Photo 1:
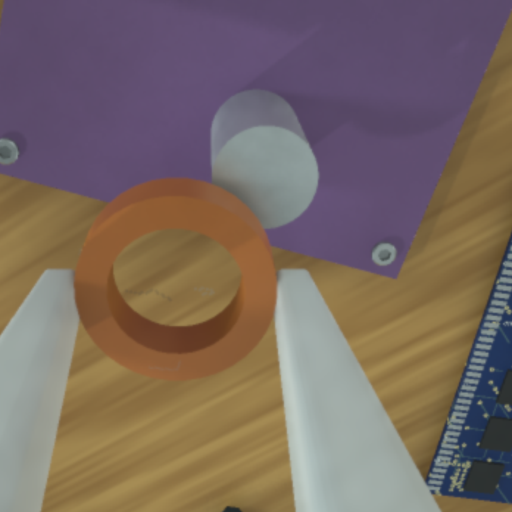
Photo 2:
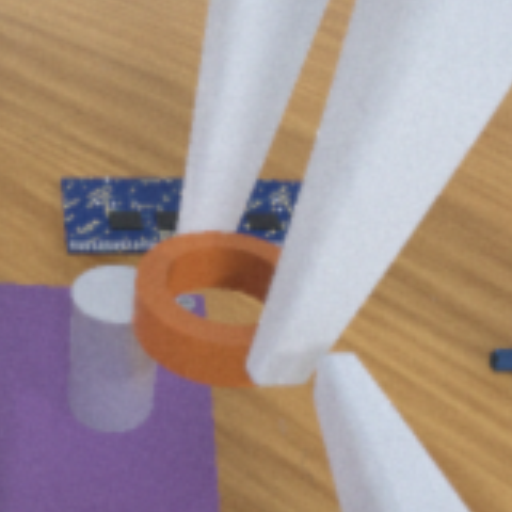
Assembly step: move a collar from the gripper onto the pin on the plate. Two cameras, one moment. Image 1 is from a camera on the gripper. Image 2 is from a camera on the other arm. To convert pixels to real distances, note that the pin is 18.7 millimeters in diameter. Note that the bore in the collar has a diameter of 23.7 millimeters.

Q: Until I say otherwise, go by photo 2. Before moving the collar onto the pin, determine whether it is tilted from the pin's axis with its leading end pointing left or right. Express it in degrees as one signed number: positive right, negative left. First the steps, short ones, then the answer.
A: Leading end at (221, 326)
10 mm back along its center line: (228, 284)
If it were straight, that would be at (228, 284)
The difference has a component of 0.0 px right
At about 5.38 px/mm, that's 0.0 / 5.38 = 0.0 mm
Its tail end leans asin(0.0 / 10) = 0° that way
Answer: 0
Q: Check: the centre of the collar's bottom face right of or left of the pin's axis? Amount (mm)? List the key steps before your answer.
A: Leading end at (221, 326), pin at (118, 293)
Gap along the axis ≈ 1.7 mm
Pushed straight on, it lands at (220, 332)
Its miss has a component of 106.4 px right
Scale that way ≈ 5.07 px/mm
Offset = 106.4 / 5.07 = 21.0 mm
Answer: right, 21.0 mm
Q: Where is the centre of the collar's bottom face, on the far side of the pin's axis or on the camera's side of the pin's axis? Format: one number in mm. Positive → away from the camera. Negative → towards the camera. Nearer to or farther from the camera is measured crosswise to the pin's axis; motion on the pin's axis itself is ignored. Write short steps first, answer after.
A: Photo 2: leading end at (221, 326), pin at (118, 293)
Photo 1: leading end at (177, 269), pin at (265, 178)
Let g be the gap along the axis, d the offset away from photo 2's camera, and s the offset to the right in photo 2
s ≈ 21.0 mm
In photo 2 it looks -4.8 mm out along the axis: 0.79 g + 0.61 d - 0.05 s = -4.8
In photo 1 it looks -19.1 mm across the axis (right is positive): 0.82 d - 0.58 s = -19.1
Solving: g = 1.8 mm, d = -8.4 mm
Answer: -8.4
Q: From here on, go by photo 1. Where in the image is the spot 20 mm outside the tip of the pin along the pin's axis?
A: (274, 218)
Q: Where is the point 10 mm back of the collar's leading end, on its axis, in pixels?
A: (175, 292)
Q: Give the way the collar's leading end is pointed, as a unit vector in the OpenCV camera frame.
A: [0.00, -0.44, 0.90]
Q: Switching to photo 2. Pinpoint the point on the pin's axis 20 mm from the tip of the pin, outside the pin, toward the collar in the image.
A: (124, 209)
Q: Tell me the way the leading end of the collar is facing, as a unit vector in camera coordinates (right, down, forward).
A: [-0.06, 0.72, 0.69]
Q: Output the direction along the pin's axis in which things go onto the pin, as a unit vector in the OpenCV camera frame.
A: [-0.06, 0.72, 0.69]
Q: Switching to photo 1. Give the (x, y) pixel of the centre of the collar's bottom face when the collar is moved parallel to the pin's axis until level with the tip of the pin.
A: (178, 265)
